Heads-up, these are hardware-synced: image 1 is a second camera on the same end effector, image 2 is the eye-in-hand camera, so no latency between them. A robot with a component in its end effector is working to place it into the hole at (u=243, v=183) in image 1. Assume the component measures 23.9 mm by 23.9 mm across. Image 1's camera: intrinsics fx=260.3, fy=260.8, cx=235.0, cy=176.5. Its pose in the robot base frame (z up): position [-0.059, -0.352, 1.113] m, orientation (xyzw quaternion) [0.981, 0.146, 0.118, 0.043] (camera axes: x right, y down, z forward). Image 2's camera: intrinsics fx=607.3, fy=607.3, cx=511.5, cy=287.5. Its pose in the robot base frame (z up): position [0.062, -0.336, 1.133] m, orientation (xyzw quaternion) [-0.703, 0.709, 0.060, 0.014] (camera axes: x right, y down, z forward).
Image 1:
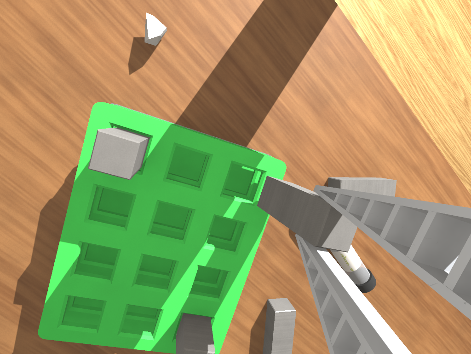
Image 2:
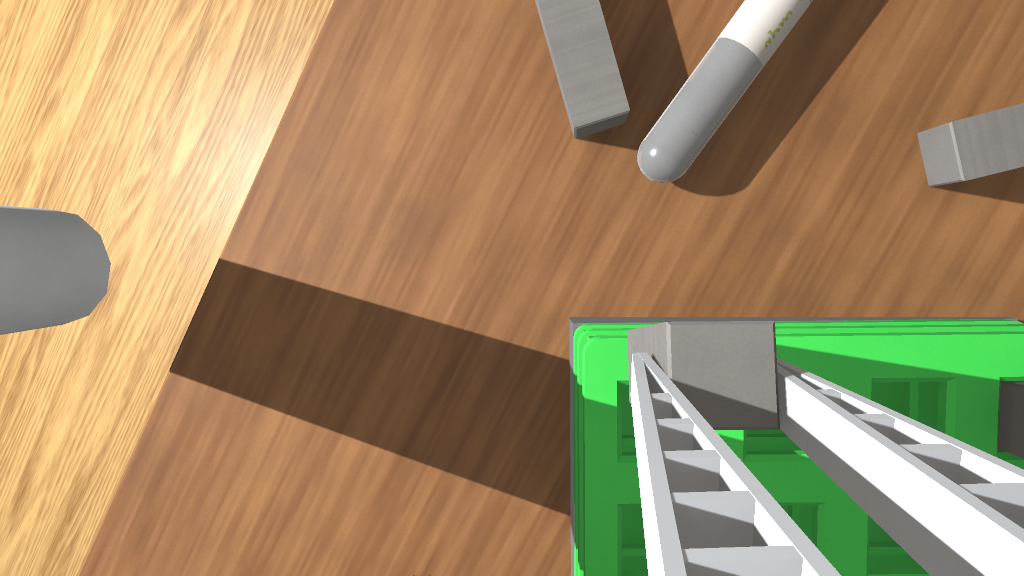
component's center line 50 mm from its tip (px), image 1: [316, 216]
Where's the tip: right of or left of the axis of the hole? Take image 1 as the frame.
right
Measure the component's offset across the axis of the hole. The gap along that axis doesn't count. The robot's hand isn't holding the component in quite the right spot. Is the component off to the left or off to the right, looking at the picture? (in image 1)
It's off to the right.
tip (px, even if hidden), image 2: [664, 365]
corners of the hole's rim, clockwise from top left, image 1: [233, 163], [263, 172], [253, 203], [222, 194]
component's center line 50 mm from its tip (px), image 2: [700, 371]
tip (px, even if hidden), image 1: [274, 193]
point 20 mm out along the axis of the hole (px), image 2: [673, 439]
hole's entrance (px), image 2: [659, 421]
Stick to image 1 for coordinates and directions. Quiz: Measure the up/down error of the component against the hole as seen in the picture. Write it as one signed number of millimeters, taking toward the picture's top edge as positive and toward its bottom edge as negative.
-6.0 mm
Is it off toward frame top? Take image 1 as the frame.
No
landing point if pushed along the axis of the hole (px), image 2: [655, 359]
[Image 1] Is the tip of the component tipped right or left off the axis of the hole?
left
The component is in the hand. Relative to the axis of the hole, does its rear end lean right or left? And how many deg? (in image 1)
right, 10°
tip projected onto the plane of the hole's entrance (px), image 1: [269, 189]
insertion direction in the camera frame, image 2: [0.01, -0.06, 1.00]
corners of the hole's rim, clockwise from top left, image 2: [622, 386], [696, 385], [695, 457], [622, 457]
